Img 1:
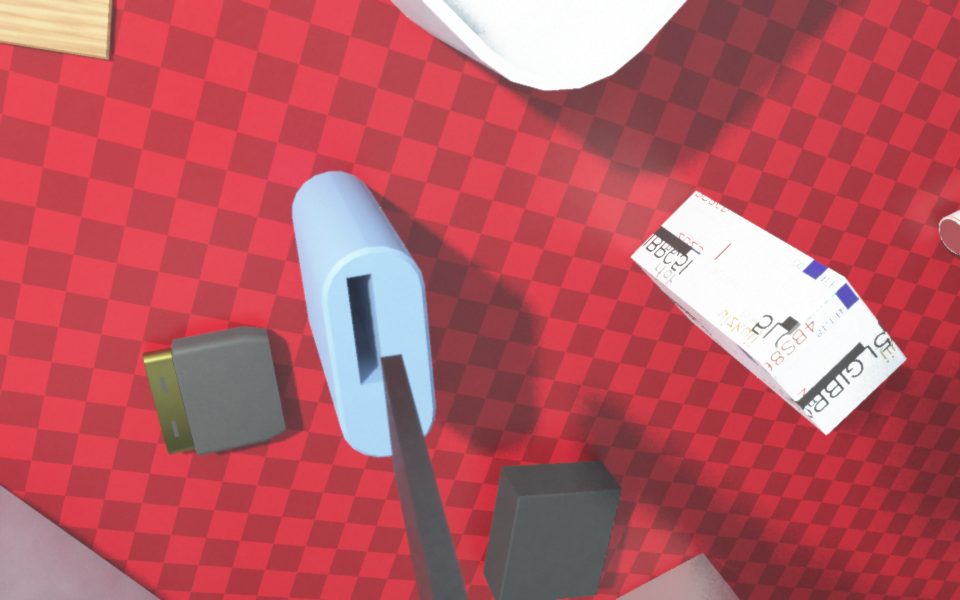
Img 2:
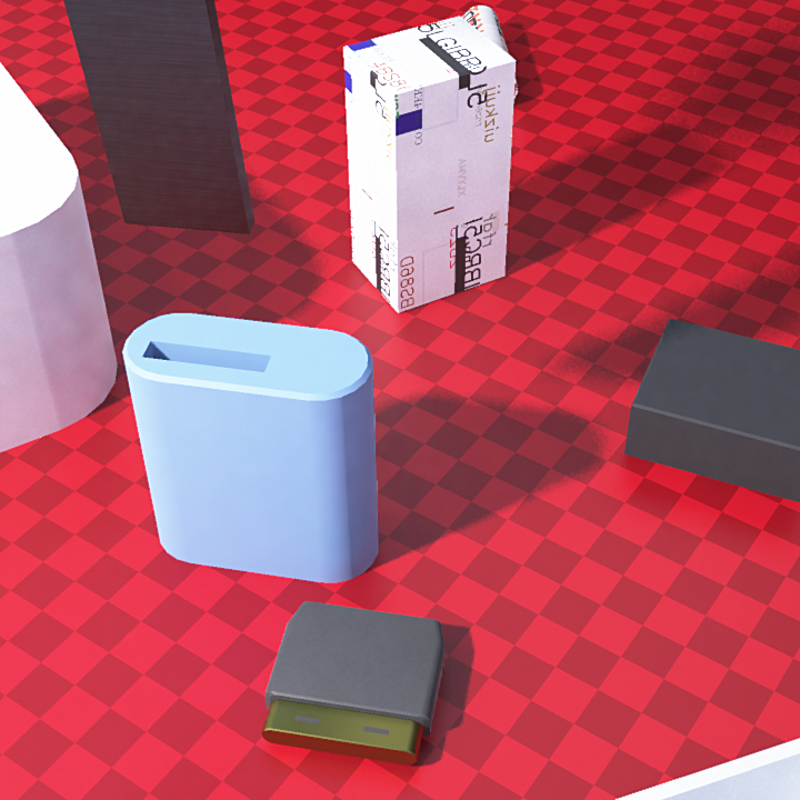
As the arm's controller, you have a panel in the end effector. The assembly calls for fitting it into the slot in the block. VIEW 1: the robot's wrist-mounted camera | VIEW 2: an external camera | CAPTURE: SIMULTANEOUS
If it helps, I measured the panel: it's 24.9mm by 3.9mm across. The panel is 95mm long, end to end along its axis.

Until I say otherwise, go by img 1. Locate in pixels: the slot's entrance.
(365,331)
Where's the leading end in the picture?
(397,414)
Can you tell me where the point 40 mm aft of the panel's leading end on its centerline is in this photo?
(430,557)
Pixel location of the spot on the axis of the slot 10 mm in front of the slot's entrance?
(374,352)
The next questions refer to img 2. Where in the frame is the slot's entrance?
(206,356)
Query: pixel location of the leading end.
(189,223)
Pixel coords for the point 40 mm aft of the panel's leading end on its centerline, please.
(147,39)
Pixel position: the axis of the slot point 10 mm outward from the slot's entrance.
(201,318)
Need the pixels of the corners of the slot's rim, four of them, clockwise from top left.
(150,340), (271,355), (264,372), (141,357)
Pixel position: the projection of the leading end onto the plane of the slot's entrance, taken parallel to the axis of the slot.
(209,358)
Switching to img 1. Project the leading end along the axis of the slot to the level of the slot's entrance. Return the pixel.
(364,334)
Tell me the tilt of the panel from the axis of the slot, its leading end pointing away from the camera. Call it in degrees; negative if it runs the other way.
3.1
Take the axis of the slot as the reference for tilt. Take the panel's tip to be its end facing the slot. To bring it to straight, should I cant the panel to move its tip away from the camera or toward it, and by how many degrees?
Tip toward the camera, 3.1°
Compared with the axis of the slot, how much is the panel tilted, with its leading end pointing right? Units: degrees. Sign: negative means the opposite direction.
4.9
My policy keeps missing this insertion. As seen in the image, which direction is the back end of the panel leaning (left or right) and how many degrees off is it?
Left, 4.9 degrees
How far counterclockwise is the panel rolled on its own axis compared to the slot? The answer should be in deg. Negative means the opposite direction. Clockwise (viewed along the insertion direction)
-0.3
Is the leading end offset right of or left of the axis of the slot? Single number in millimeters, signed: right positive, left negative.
-1
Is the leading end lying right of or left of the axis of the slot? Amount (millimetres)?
Left, 1 mm
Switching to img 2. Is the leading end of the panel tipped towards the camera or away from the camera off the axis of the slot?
Away
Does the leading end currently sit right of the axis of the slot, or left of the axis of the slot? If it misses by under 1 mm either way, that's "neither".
neither
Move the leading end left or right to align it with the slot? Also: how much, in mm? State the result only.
0 mm
